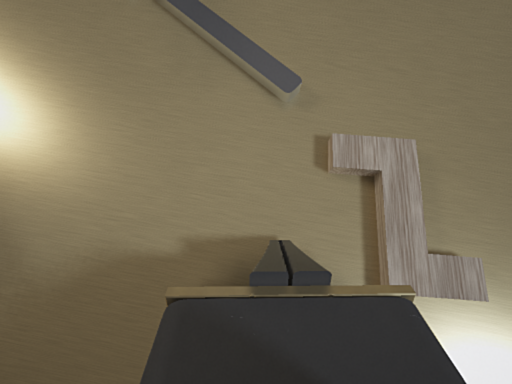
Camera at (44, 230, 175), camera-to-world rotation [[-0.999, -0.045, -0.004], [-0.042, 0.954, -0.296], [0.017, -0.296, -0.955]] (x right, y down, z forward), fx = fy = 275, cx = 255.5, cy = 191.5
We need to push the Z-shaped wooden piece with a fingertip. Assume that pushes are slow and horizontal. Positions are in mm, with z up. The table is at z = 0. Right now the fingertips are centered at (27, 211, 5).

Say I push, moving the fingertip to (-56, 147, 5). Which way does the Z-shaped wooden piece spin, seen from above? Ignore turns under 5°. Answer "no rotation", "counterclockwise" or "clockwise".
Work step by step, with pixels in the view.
The push goes from (279, 246) to (404, 156).
In the view, it goes mostly right.
The center of mass is at (399, 212).
The push's line passes above the center of mass.
Pushing right, above the center of mass, turns it clockwise.
Answer: clockwise
